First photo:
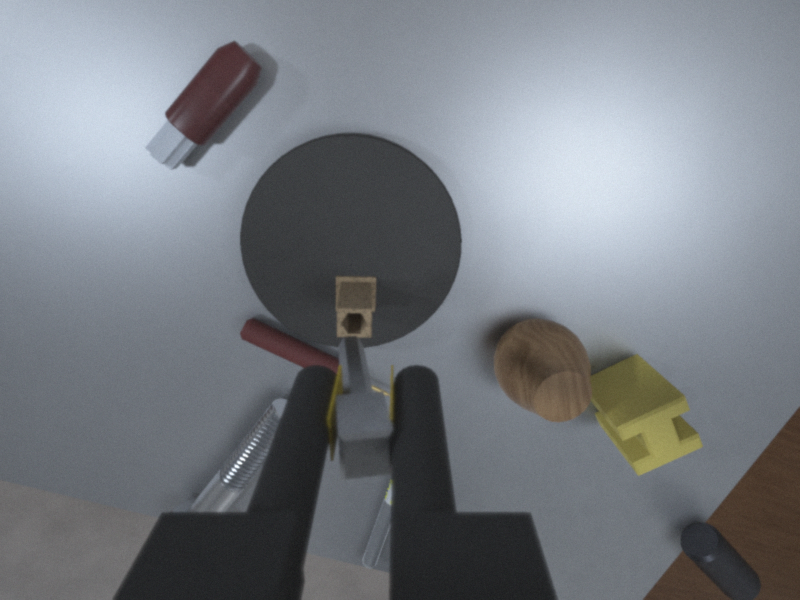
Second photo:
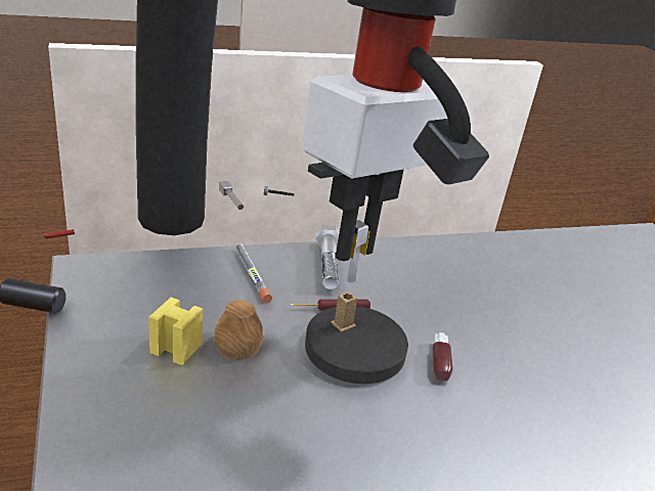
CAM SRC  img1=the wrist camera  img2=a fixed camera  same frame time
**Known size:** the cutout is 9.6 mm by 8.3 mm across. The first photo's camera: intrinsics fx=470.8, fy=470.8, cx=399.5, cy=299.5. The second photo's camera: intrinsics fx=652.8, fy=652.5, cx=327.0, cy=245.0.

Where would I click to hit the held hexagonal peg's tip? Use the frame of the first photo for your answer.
[350, 346]

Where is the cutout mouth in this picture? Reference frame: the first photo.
[354, 323]

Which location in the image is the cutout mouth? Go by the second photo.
[347, 296]

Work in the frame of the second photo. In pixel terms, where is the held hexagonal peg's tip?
[351, 279]

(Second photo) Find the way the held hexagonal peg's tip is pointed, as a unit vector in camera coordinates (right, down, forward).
[-0.08, 0.80, 0.60]

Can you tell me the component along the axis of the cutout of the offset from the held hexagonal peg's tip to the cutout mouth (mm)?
17.6 mm

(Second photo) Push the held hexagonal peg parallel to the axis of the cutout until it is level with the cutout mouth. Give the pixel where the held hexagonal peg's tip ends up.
[348, 296]

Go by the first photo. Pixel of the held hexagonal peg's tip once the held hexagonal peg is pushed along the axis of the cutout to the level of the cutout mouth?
[352, 324]

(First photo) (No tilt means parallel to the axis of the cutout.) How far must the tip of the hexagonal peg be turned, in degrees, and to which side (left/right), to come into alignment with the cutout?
5 degrees, right

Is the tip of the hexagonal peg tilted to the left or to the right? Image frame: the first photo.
The tip is tilted to the left.

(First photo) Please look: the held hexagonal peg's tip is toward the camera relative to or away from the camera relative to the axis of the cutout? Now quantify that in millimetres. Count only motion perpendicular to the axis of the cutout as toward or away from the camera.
Away, 0.3 mm

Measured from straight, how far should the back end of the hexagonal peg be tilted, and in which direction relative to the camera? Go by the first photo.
4°, away from the camera

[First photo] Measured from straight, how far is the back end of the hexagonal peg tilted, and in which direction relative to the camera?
4°, toward the camera

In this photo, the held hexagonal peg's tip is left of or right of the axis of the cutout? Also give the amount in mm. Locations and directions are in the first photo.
Left, 0.7 mm

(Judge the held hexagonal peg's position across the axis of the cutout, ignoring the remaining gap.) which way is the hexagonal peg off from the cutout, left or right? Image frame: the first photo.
left

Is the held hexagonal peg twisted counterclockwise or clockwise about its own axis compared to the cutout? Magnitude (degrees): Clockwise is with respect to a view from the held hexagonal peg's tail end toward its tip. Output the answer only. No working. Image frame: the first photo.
Counterclockwise, 3°
